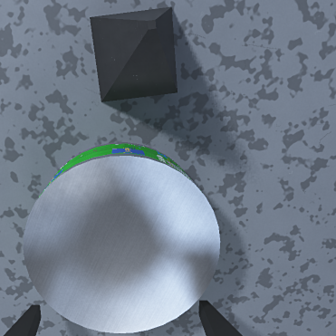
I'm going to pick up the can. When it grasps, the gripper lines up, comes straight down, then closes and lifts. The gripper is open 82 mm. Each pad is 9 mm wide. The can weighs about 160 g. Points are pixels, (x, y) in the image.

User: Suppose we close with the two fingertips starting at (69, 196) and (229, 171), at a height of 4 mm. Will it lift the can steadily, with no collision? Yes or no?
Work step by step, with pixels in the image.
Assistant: Way in: a finger hits the can at (60, 227).
Answer: No
